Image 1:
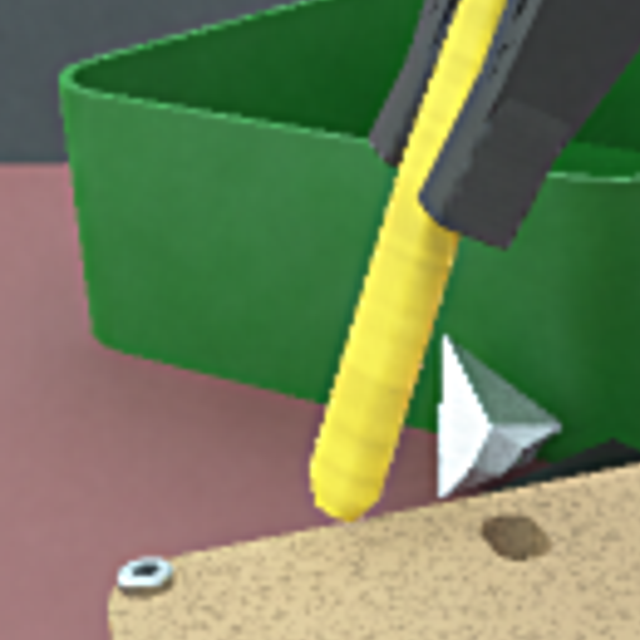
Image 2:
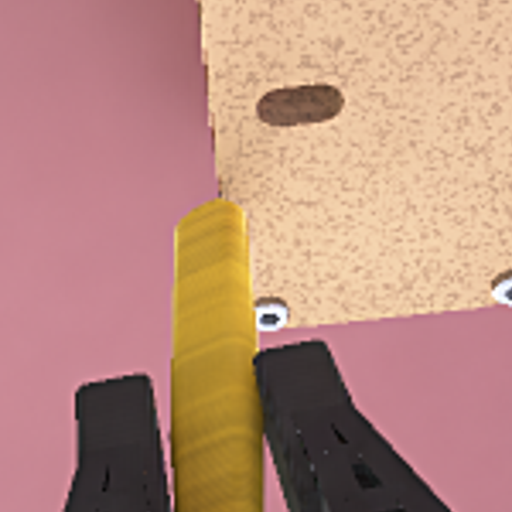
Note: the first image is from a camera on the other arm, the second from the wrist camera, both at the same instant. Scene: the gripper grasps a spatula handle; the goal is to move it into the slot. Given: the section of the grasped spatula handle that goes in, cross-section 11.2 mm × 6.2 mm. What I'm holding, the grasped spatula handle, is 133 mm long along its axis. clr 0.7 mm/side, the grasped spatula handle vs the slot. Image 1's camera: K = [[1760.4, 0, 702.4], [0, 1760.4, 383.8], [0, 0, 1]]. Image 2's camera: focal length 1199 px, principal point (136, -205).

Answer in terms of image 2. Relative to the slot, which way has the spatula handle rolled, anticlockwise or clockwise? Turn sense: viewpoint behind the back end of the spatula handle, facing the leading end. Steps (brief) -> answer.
Across its leading end, its midline runs from (190, 222) to (229, 204)
Matched to the slot, that would run from (188, 215) to (232, 211)
So it's rolled about 21° anticlockwise
Final answer: anticlockwise
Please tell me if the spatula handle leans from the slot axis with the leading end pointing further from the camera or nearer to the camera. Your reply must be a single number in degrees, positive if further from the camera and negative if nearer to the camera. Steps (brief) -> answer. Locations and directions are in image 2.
If it were straight, the spatula handle would be seen about 50° from end-on
It's seen about 29° from end-on
Its back end leans 50 - 29 = 21° nearer to the camera, so its leading end points further from the camera
Final answer: 21
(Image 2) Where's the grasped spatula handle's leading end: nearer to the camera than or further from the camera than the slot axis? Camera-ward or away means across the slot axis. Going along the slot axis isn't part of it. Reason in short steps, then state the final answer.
Image 2: leading end at (210, 213), slot at (300, 105)
Image 1: leading end at (336, 510), slot at (515, 536)
Let g be the gap along the axis, d the offset away from image 2's camera, and s the offset to the right in image 2
s ≈ -15.5 mm
In image 2 it looks 12.9 mm out along the axis: 0.72 g + 0.69 d + 0.04 s = 12.9
In image 1 it looks 4.3 mm out along the axis: 0.88 g - 0.18 d - 0.45 s = 4.3
Solving: g = 0.8 mm, d = 18.8 mm
Final answer: further
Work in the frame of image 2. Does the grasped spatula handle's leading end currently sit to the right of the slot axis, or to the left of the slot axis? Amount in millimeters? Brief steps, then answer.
Leading end at (210, 213), slot at (300, 105)
Gap along the axis ≈ 1.0 mm
Pushed straight in, it lands at (209, 208)
Its miss has a component of 105.8 px to the left
Scale that way ≈ 6.82 px/mm
Offset = 105.8 / 6.82 = 15.5 mm
Final answer: 15.5 mm left
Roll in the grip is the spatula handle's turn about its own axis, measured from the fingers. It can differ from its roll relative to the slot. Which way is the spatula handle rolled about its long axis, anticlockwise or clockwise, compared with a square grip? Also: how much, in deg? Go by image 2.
19 degrees anticlockwise
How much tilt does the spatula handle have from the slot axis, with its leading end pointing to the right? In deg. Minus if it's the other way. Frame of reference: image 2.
1
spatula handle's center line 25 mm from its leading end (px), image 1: (390, 331)
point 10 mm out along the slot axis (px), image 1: (513, 466)
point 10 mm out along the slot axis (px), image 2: (311, 159)
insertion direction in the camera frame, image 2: [-0.04, -0.51, 0.86]
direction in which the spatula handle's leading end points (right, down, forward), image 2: [0.04, -0.18, 0.98]
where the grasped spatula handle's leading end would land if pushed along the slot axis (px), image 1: (336, 517)
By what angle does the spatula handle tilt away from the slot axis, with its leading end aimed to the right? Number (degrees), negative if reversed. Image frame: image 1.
-19
